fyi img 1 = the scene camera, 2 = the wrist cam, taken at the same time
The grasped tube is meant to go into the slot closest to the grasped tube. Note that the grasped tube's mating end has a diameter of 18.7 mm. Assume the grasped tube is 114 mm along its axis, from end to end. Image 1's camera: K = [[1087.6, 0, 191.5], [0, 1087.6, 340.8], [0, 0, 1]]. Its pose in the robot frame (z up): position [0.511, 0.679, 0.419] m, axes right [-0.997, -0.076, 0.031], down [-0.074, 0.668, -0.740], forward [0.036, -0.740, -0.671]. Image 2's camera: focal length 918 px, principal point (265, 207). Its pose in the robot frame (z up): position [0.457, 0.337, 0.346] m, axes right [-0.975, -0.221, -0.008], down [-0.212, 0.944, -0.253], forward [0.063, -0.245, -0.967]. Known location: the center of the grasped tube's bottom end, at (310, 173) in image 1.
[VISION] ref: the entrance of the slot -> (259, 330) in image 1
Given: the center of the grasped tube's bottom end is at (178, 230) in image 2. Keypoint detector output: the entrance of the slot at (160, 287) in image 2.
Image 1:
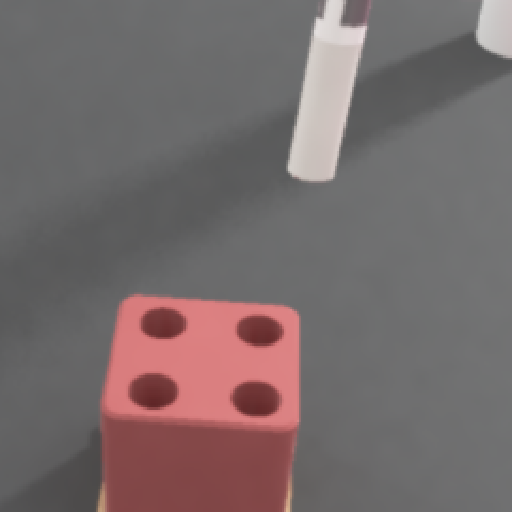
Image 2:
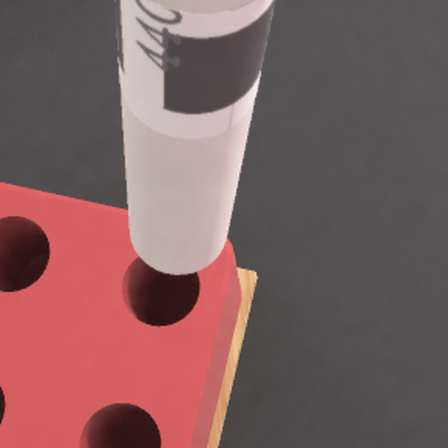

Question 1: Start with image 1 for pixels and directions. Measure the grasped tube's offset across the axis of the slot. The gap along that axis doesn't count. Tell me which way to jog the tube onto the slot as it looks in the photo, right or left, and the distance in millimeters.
Left, 14.4 millimeters

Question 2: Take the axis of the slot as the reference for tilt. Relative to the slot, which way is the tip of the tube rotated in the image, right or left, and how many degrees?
Left, 4 degrees

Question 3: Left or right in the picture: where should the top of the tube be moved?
Left

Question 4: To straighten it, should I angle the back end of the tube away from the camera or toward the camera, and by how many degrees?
Toward the camera, 10 degrees

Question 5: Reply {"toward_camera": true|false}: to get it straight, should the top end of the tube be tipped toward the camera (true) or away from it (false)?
{"toward_camera": true}

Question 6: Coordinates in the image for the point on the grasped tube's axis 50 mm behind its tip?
(334, 54)

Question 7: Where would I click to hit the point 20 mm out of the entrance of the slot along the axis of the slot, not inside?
(262, 297)

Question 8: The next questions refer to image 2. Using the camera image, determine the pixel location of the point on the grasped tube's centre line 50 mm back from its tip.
(187, 102)

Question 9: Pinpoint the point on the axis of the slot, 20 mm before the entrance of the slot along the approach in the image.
(151, 274)

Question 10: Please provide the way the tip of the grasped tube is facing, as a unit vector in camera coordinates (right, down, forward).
[-0.11, 0.39, 0.91]

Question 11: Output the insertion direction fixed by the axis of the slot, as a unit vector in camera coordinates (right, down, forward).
[0.01, 0.25, 0.97]

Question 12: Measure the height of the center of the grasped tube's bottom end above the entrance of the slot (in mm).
87.4 mm

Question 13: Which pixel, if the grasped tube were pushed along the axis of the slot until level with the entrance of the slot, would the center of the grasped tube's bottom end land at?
(209, 300)

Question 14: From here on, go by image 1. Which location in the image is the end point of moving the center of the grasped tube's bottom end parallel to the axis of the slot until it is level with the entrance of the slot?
(290, 333)
